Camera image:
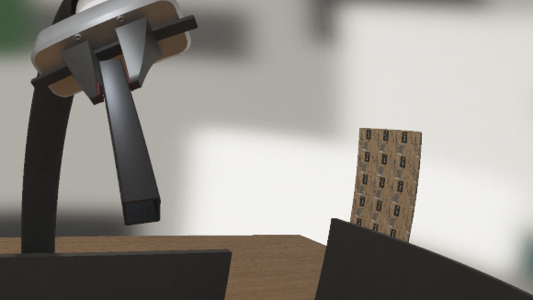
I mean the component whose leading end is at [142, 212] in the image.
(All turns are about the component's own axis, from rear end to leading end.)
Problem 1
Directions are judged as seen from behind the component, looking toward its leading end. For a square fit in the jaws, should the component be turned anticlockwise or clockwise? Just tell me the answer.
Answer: clockwise
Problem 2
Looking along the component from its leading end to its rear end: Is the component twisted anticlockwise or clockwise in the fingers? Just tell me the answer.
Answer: clockwise
